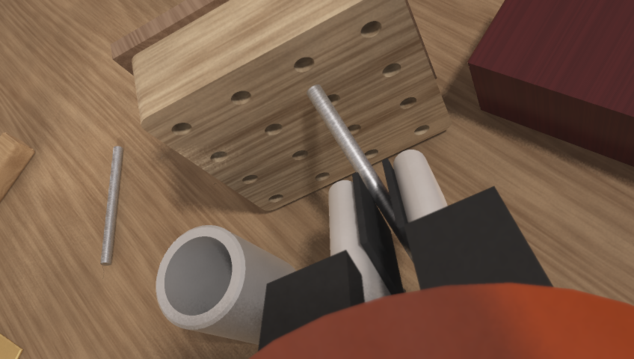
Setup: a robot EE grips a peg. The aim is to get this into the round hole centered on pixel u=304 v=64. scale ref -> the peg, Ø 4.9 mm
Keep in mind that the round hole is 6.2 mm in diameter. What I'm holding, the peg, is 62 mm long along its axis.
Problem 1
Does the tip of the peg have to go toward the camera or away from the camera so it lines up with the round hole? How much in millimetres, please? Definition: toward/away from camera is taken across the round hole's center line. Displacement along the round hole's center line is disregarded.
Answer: toward, 8 mm
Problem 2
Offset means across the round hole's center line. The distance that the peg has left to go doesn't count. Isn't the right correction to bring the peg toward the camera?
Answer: Yes
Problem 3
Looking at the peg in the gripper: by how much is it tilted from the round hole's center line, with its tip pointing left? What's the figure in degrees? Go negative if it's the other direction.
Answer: 12
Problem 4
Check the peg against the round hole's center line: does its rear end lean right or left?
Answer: right
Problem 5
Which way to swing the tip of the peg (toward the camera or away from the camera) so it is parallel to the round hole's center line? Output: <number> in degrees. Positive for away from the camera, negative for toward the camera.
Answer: 14
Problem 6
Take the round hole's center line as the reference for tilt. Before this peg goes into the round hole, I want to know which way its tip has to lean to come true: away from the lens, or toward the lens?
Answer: Away from the lens
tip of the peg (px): x=313, y=89
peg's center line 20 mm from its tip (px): x=347, y=143
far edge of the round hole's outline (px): x=306, y=71
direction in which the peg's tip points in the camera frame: [-0.50, -0.83, 0.25]
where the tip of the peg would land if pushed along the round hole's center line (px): x=310, y=81
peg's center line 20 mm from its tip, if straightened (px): x=331, y=142
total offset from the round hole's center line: 8 mm
